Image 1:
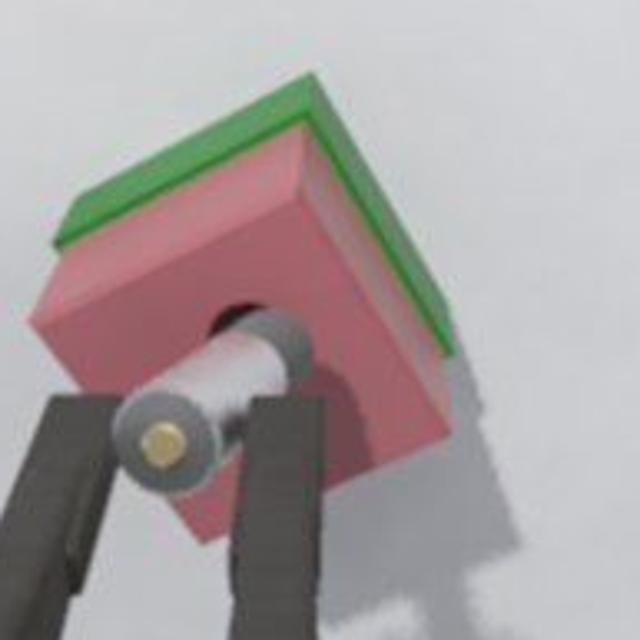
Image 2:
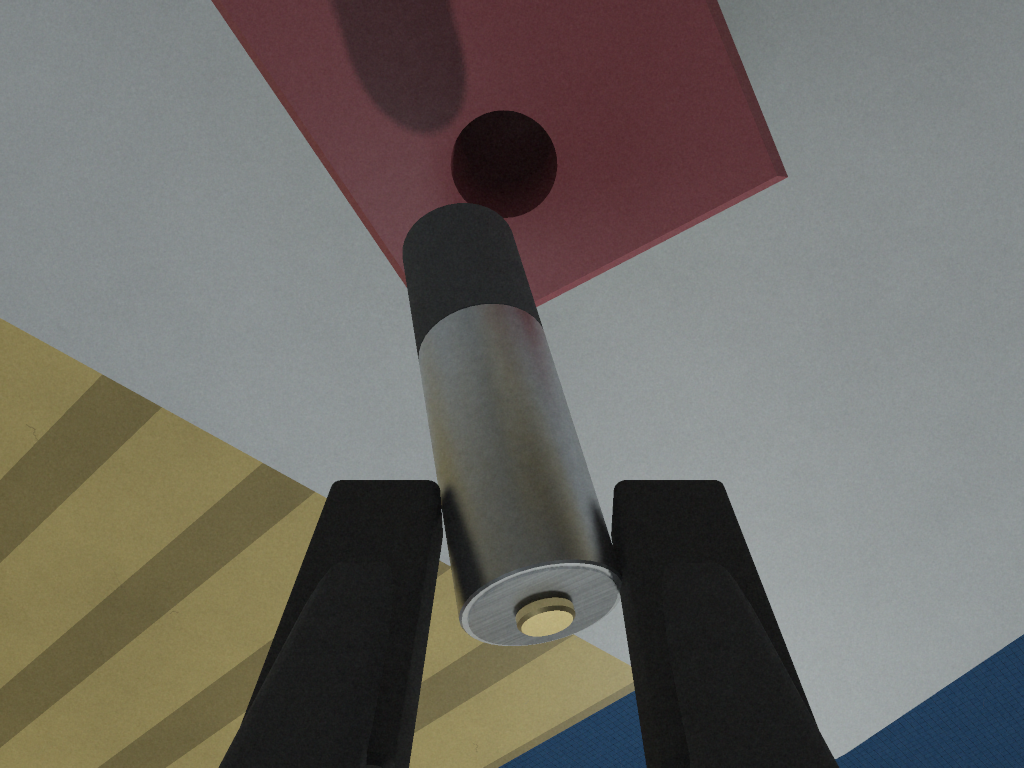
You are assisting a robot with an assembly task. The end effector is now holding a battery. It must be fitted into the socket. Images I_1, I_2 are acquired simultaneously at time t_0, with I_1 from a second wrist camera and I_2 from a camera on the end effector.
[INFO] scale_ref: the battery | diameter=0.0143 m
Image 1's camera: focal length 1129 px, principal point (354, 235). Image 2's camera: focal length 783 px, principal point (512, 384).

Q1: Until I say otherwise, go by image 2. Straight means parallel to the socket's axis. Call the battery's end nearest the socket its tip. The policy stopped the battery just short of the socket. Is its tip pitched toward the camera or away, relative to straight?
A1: Its tip is pitched toward the camera.

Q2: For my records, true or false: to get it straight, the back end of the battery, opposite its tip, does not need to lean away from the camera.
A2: True

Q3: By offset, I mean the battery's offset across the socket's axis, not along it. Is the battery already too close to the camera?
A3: No

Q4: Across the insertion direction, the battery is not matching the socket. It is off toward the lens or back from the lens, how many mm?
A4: Back from the lens, 7.6 mm.

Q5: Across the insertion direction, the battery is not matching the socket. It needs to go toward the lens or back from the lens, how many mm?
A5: Toward the lens, 7.6 mm.

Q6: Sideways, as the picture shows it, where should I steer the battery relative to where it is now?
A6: Further right

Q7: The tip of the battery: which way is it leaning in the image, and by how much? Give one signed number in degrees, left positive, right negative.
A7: 15°
